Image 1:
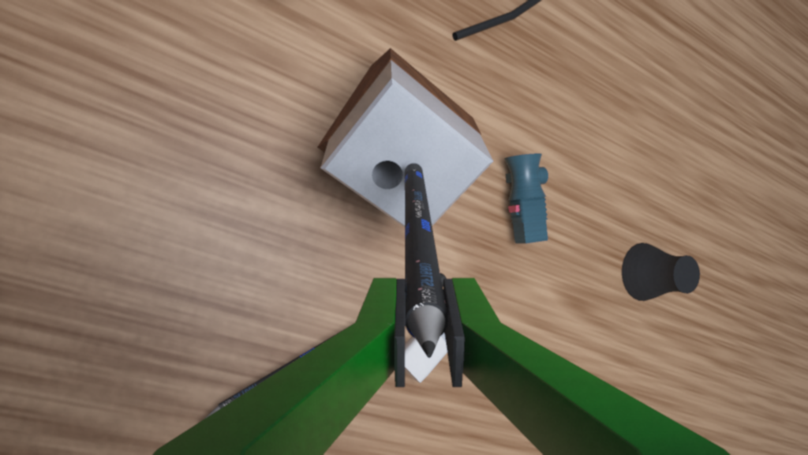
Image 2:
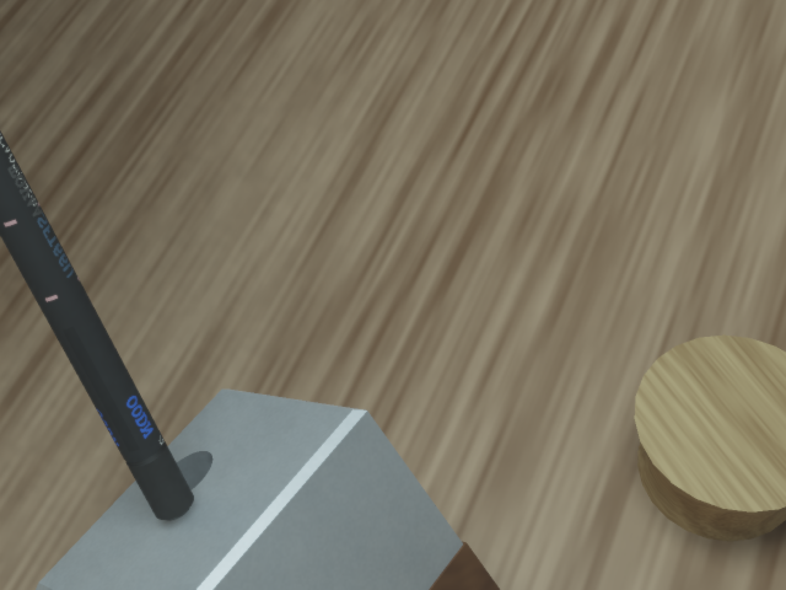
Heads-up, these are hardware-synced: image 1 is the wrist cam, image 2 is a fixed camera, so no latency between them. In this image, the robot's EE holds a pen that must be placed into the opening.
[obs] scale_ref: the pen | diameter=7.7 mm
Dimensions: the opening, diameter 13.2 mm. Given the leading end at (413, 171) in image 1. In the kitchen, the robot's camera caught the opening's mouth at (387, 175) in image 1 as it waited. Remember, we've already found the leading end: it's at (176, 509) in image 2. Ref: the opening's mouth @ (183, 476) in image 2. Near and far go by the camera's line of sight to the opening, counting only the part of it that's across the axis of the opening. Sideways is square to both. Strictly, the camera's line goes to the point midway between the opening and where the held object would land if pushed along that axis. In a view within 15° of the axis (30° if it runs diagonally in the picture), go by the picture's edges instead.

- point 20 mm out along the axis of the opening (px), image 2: (120, 400)
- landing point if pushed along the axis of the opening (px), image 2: (178, 512)
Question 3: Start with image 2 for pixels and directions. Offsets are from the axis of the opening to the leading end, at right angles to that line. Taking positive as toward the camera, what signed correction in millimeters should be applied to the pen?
-10.1 mm
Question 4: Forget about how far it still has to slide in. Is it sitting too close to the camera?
Yes
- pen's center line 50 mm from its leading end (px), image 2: (51, 277)
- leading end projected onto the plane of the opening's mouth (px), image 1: (413, 170)
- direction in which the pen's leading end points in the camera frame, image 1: [0.00, -0.31, 0.95]
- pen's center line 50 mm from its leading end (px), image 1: (416, 202)
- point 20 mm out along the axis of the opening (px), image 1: (387, 195)
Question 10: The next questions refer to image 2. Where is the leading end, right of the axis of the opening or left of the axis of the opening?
left
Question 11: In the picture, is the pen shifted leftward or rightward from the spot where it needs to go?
It's shifted leftward.
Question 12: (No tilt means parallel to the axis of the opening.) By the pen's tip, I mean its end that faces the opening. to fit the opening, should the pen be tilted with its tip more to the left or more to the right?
right
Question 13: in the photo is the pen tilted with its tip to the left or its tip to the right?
left
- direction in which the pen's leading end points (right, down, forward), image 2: [0.33, 0.83, 0.45]
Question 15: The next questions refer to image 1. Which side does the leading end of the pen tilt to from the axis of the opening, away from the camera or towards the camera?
away
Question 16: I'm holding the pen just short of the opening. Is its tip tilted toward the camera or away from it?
Away from the camera.
